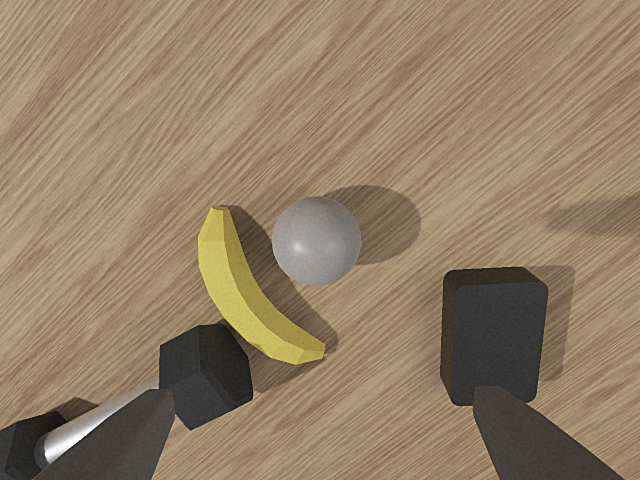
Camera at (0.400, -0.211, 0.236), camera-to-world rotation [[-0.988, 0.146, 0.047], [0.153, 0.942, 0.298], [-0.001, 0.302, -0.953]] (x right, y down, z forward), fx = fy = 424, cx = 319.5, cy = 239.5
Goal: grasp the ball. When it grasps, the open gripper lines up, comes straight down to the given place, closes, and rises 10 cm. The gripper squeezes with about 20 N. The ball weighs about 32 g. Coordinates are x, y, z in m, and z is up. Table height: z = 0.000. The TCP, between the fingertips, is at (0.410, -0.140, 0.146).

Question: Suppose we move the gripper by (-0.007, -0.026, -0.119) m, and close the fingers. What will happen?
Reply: A finger catches its edge, and pushes it aside.

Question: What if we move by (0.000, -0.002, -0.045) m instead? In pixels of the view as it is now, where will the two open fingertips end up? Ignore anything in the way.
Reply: (214, 312) and (429, 310)

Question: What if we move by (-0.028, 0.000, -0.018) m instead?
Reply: (286, 348) and (547, 345)
